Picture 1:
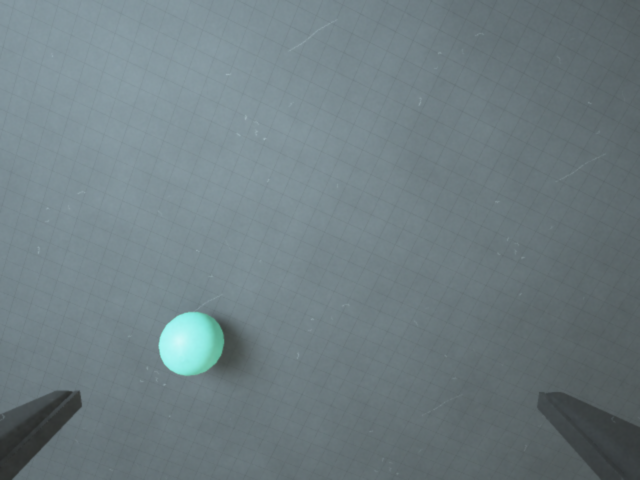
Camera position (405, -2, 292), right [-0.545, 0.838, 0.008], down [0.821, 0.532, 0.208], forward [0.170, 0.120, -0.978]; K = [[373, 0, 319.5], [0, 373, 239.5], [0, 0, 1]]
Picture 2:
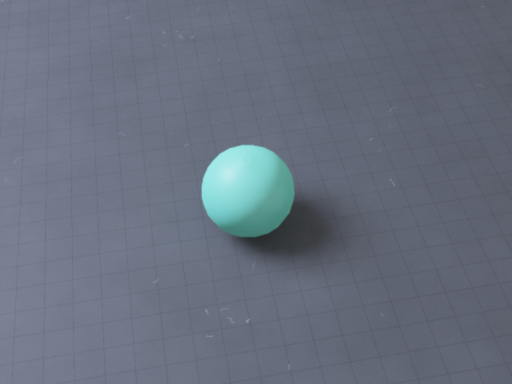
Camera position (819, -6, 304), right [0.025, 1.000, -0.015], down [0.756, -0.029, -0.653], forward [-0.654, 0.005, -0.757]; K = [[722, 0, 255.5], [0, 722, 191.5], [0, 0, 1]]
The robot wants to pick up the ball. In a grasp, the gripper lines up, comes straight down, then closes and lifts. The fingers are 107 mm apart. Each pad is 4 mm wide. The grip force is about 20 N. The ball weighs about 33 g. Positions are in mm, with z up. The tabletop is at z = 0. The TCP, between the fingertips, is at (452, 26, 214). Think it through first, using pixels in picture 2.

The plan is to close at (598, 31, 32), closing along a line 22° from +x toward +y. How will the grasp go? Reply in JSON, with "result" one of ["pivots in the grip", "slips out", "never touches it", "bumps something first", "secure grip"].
Open fingertips: (282, 140) and (382, 298)
Their height above the table: 32 mm
Way in: clear.
Between the pads: nothing. They close 3 mm to the side of it.
Answer: {"result": "never touches it"}
